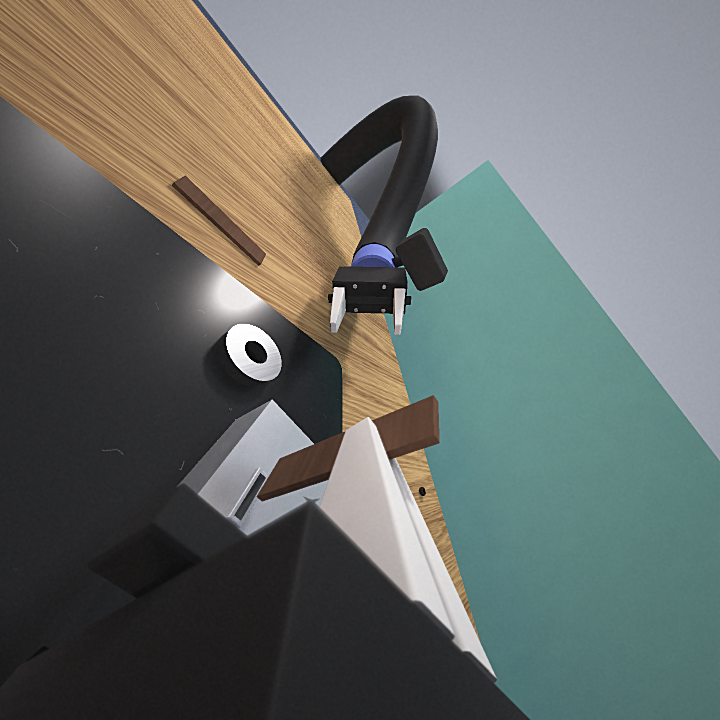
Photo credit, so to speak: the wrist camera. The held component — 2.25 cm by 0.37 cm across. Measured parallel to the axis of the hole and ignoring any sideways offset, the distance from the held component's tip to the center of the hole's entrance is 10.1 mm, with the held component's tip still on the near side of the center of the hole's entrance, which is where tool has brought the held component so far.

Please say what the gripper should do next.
Move the held component 4.0 mm toward the bottom of the picture and 4.8 mm toward the viewer. Then slide it straight in.
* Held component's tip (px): (271, 478)
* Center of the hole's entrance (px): (251, 495)
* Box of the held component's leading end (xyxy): [256, 458, 284, 501]
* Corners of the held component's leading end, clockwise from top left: (279, 458), (284, 463), (261, 501), (256, 496)
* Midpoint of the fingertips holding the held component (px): (367, 435)
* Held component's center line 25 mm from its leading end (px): (308, 464)
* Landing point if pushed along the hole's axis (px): (257, 483)
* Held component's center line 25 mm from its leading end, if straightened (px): (308, 464)
